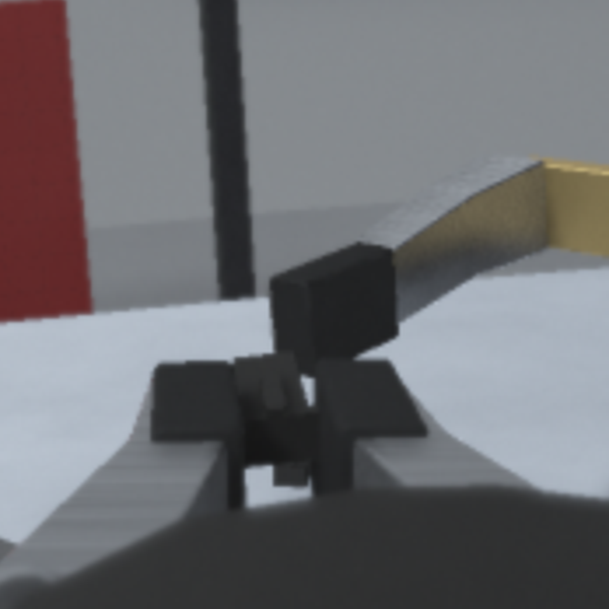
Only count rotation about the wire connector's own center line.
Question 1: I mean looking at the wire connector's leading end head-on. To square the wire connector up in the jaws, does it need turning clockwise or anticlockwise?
Anticlockwise
